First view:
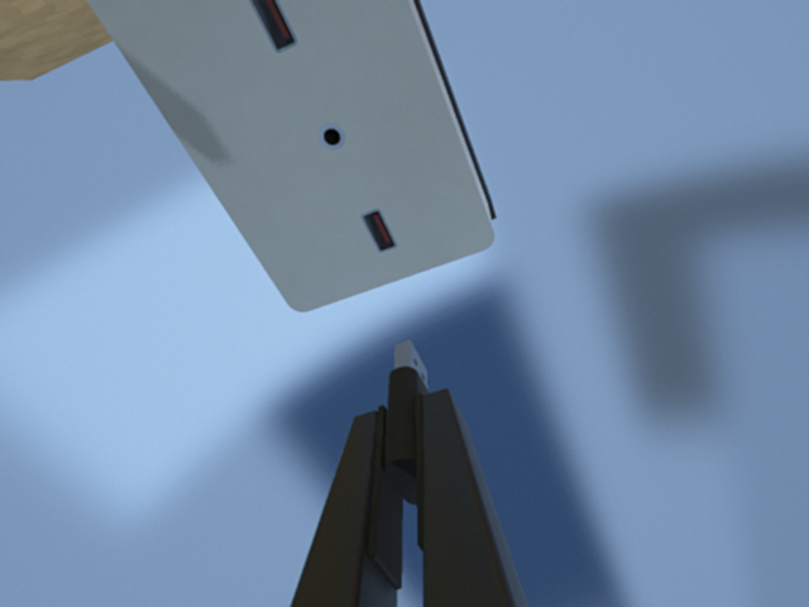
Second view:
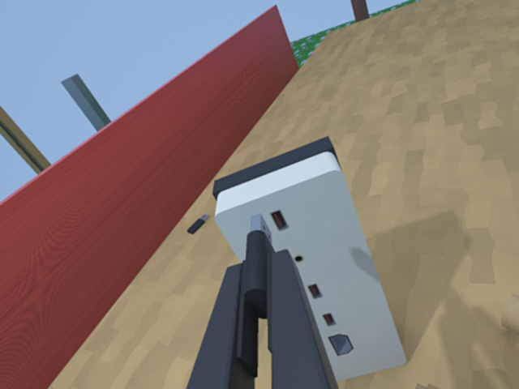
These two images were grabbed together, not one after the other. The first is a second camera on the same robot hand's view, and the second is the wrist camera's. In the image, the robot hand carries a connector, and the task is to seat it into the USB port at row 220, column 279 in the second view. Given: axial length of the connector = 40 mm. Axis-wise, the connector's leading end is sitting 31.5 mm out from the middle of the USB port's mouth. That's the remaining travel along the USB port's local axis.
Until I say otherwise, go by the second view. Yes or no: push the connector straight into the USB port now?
No. Shift the connector 8.5 mm right and 22.7 mm farther from the camera. Then push it straight in.
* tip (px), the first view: (411, 357)
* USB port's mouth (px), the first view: (379, 231)
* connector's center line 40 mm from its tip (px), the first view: (411, 482)
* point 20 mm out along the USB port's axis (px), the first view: (373, 265)
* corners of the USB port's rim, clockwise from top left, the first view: (362, 216), (378, 210), (395, 245), (380, 251)
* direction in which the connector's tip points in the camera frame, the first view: [0.00, -0.54, 0.84]
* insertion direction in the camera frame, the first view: [0.03, -0.55, 0.83]
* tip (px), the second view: (261, 225)
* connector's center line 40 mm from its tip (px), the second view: (261, 304)
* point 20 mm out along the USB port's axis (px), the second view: (282, 245)
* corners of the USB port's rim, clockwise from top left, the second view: (270, 213), (279, 210), (288, 227), (279, 230)
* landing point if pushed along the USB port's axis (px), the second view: (259, 185)
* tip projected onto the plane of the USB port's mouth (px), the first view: (414, 293)
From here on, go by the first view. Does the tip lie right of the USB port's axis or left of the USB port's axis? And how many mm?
right, 12.5 mm
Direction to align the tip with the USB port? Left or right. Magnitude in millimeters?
left, 12.5 mm
